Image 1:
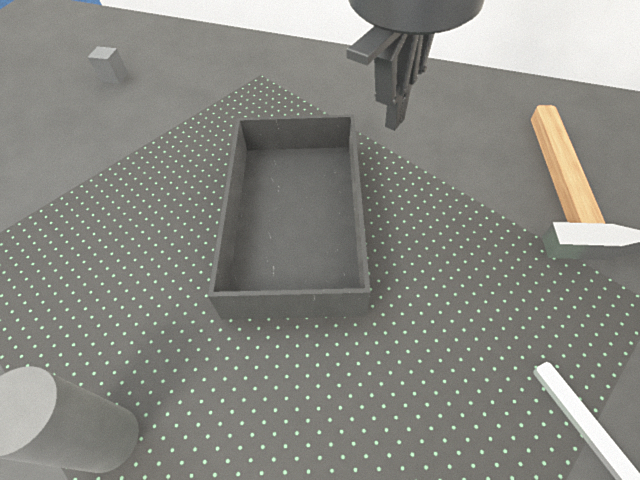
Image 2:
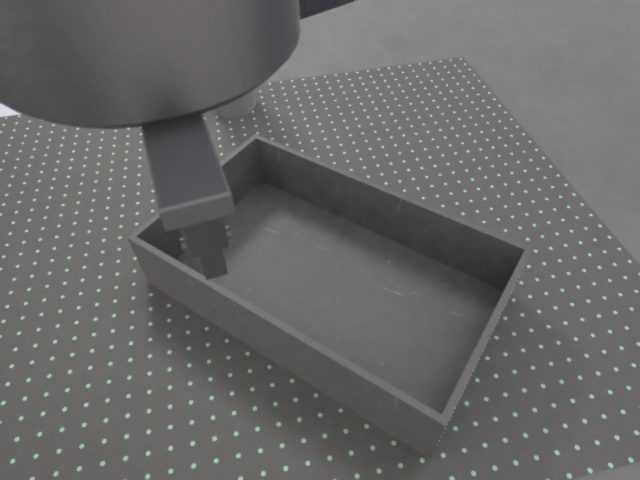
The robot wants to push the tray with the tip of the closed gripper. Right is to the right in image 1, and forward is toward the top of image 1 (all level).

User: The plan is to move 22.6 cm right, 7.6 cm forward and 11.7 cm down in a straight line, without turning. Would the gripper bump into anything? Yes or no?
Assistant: Yes
